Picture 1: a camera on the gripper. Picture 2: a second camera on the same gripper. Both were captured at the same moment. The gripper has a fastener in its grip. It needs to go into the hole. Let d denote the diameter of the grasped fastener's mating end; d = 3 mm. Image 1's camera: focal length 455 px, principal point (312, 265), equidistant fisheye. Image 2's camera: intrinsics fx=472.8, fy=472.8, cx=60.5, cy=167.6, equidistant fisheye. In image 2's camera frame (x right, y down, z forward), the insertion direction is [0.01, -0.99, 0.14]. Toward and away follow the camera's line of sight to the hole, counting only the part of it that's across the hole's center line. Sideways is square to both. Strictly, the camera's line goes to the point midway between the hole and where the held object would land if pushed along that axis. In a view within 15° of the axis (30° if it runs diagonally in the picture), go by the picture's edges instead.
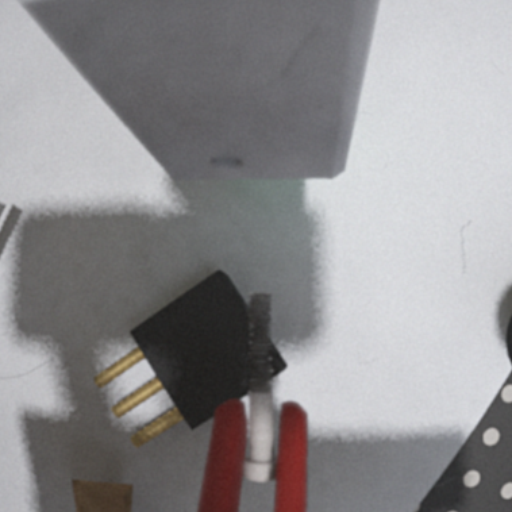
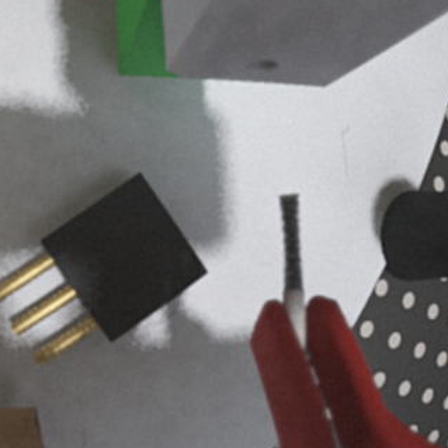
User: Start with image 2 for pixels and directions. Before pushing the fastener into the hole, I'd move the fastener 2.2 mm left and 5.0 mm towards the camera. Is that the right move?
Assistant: Not yet. Swing the fastener's back end 2.5° left, pivoting on its tip. Then make that move, and slide it straight in.
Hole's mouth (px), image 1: (226, 163)
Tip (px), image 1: (259, 293)
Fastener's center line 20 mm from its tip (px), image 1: (262, 456)
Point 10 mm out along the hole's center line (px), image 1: (222, 243)
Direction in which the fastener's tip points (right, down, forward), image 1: [-0.02, -0.98, 0.18]
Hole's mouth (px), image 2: (261, 66)
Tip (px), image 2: (288, 194)
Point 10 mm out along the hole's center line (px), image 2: (268, 146)
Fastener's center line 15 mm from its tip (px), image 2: (293, 312)
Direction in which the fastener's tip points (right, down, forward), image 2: [-0.02, -0.98, 0.18]
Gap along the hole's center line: 15.5 mm
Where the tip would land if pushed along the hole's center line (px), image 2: (279, 77)
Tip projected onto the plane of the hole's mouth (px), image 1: (263, 172)

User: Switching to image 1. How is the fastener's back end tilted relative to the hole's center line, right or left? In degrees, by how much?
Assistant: Right, 1.1°
